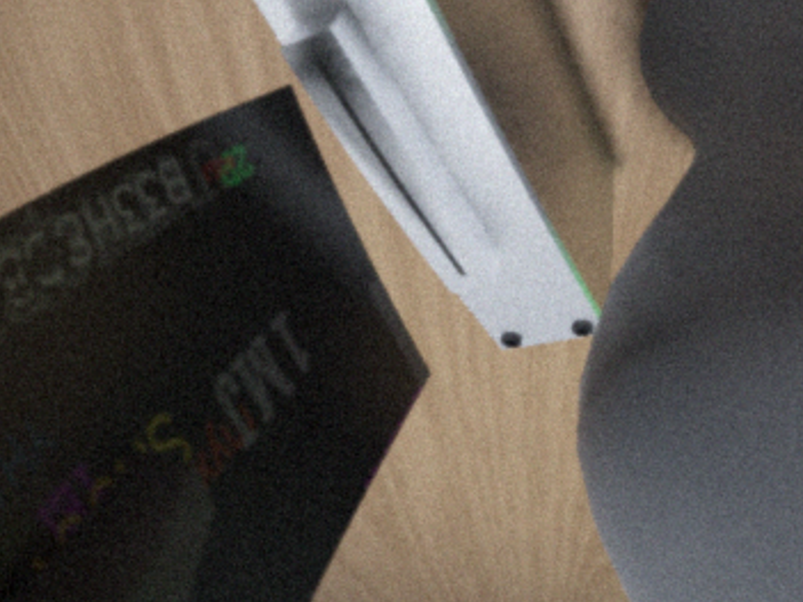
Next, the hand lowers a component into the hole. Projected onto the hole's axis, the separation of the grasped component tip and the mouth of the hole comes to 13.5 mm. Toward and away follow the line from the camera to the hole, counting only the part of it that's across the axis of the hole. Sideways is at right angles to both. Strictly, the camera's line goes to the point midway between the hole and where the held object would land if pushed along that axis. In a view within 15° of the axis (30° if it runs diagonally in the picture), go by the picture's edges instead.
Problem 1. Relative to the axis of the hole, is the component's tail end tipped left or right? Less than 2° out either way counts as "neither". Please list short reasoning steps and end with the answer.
Tip at [358, 236]
50 mm back along its center line: [182, 413]
If it were straight, that would be at [284, 535]
The difference has a component of 112.8 px left
At about 8.24 px/mm, that's 112.8 / 8.24 = 13.7 mm
Its tail end leans asin(13.7 / 50) = 16° that way, so its tip points right
Answer: Left

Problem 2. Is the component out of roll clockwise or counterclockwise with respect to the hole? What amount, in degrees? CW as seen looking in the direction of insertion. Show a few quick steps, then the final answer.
Across its tip, its midline runs from [293, 92] to [426, 366]
Matched to the hole, that would run from [304, 87] to [415, 369]
So it's rolled about 5° counterclockwise
Answer: Counterclockwise, 5°

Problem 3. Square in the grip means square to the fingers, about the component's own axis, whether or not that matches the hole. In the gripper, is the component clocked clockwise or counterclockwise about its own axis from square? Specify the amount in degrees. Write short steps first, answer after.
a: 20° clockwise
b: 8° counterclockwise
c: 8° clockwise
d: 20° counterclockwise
Across its tip, its midline runs from [293, 92] to [426, 366]
Square in the fingers, that would run from [338, 79] to [383, 371]
So it's rolled about 20° counterclockwise
Answer: d

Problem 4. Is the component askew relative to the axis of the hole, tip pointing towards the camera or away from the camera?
Away

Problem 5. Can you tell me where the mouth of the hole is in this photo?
[397, 181]

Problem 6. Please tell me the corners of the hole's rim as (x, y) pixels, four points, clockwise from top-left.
[317, 66], [324, 64], [465, 272], [459, 273]

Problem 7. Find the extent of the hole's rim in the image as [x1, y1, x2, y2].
[317, 64, 465, 273]

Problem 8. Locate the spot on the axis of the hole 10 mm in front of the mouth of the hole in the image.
[384, 224]

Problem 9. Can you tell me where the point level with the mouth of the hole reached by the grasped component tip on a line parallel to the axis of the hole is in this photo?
[377, 178]

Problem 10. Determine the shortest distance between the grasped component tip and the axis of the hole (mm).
3.7 mm
